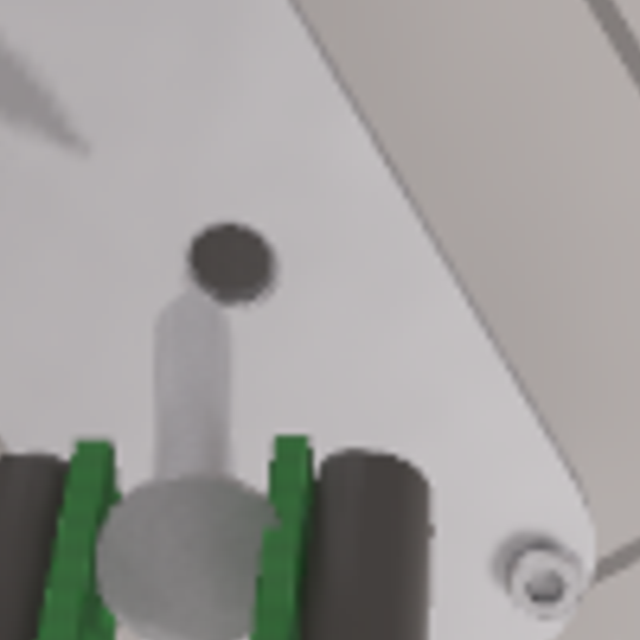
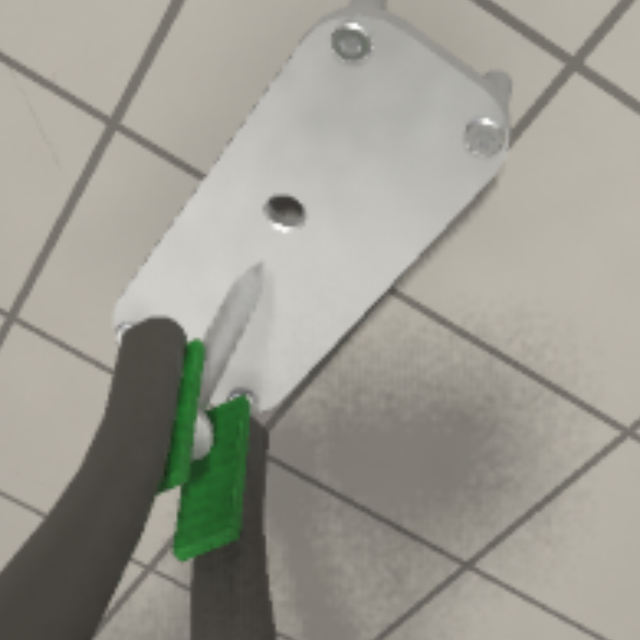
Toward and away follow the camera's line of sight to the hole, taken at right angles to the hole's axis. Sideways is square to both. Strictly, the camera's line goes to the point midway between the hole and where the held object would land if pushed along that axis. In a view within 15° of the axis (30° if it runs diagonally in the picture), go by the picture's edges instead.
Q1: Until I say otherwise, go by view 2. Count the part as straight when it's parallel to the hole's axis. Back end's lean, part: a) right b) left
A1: b
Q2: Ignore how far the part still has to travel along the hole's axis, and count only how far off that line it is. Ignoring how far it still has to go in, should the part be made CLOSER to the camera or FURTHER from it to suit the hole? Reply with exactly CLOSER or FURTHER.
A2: CLOSER
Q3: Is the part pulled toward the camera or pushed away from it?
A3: pushed
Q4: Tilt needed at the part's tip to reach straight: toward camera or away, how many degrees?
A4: Toward, 2°
